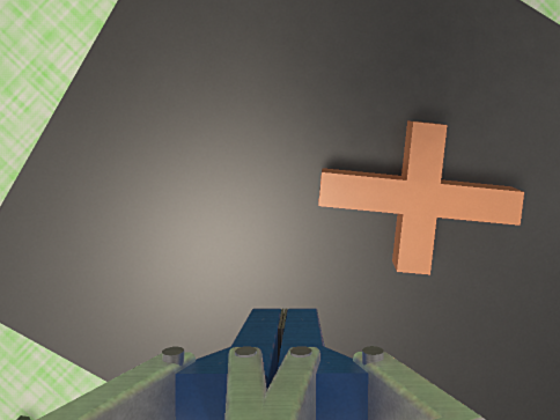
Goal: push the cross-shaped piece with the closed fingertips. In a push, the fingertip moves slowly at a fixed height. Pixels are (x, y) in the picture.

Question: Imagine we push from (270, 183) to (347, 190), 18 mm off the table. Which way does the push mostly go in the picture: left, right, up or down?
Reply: right

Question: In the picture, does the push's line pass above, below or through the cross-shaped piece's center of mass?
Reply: Through it

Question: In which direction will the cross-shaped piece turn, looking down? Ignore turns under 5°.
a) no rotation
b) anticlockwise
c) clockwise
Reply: a
